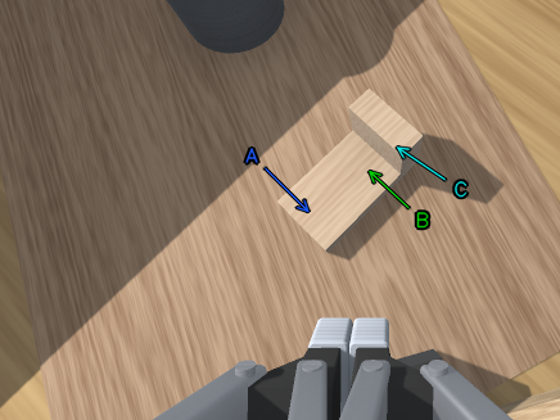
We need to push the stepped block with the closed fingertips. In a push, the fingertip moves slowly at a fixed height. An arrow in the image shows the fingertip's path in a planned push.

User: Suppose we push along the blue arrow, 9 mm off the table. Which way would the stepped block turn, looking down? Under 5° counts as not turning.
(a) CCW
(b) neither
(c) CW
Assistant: a
